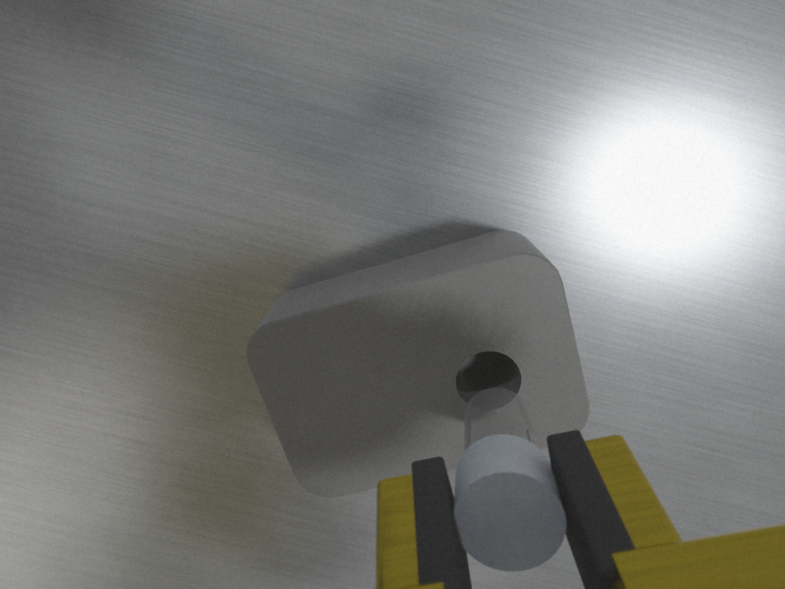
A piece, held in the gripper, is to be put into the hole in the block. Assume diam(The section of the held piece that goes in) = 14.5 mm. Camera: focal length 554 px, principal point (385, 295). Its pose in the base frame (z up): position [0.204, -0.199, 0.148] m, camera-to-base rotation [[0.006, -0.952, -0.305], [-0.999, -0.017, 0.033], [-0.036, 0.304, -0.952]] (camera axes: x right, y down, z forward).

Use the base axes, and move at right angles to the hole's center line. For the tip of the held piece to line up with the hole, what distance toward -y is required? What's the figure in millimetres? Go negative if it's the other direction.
-1.0
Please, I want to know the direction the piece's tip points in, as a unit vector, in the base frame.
[-0.10, -0.11, -0.99]
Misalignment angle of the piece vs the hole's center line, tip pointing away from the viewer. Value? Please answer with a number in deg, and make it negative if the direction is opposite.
7.6
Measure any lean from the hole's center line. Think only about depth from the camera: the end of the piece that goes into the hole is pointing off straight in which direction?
Away from the camera
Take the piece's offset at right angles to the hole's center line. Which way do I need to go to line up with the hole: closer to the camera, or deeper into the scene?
Closer to the camera.
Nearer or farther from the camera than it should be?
farther
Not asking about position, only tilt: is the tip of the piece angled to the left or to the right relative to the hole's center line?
right
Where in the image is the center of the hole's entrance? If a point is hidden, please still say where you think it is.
(488, 381)
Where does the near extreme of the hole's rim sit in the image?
(479, 352)
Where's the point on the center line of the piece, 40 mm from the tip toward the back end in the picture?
(508, 519)
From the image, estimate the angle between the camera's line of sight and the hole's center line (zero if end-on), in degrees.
27.6°
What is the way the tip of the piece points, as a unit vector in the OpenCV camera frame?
[0.15, -0.20, 0.97]
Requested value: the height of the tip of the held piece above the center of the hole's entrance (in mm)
8.1 mm
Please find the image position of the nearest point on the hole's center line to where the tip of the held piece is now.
(493, 397)
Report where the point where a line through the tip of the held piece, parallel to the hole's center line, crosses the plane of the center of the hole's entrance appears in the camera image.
(491, 398)
